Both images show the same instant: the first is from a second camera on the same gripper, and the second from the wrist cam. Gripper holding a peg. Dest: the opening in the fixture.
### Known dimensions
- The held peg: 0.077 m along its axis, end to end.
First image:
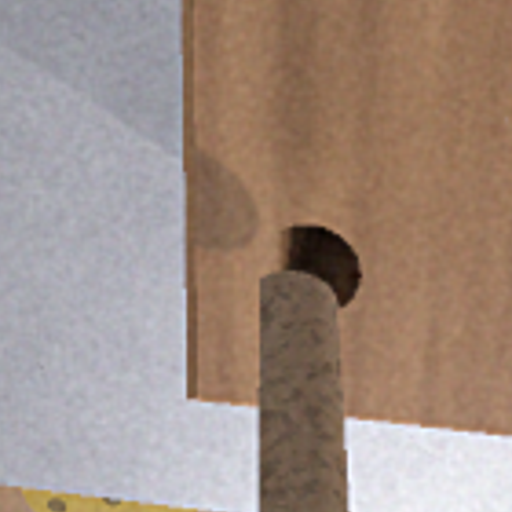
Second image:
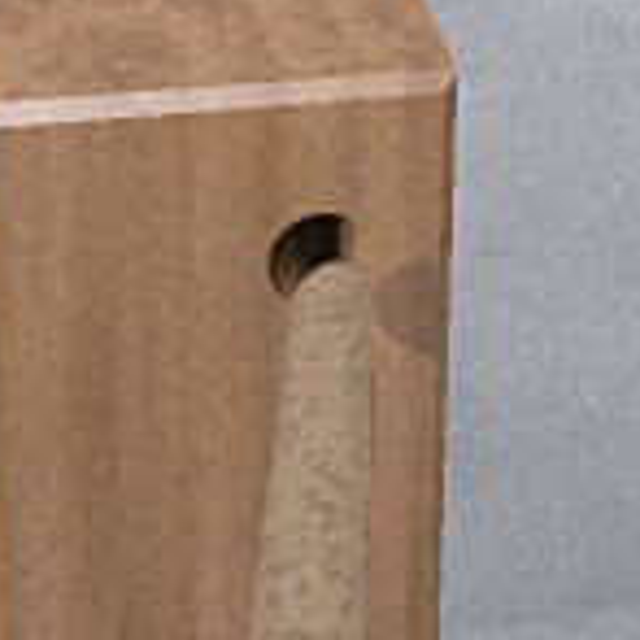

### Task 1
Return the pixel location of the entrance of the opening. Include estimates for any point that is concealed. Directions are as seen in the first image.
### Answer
(310, 270)

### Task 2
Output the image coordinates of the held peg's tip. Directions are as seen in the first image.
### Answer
(288, 309)

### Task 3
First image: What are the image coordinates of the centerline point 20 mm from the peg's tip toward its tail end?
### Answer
(291, 485)

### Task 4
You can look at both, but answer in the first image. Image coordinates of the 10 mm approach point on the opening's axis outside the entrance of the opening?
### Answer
(291, 324)

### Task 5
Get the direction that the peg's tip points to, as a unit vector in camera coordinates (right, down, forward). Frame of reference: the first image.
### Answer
[-0.04, -0.66, 0.75]

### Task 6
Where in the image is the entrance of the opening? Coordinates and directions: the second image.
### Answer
(321, 261)

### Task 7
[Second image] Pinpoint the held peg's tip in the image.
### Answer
(343, 314)

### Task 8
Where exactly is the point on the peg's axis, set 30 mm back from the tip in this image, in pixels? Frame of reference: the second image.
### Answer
(331, 519)

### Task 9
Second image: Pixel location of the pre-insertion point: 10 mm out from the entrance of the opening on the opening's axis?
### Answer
(339, 334)

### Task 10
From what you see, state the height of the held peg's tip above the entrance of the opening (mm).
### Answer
7 mm

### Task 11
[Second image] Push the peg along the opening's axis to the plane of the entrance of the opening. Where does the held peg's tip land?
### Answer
(329, 260)

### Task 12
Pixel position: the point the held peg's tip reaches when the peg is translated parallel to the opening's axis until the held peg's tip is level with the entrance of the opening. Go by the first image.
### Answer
(302, 269)

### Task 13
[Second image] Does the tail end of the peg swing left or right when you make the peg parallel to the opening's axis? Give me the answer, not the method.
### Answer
right

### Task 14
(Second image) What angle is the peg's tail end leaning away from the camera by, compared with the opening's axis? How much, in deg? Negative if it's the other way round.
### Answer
-14

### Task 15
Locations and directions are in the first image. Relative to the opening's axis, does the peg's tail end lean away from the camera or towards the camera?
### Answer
away
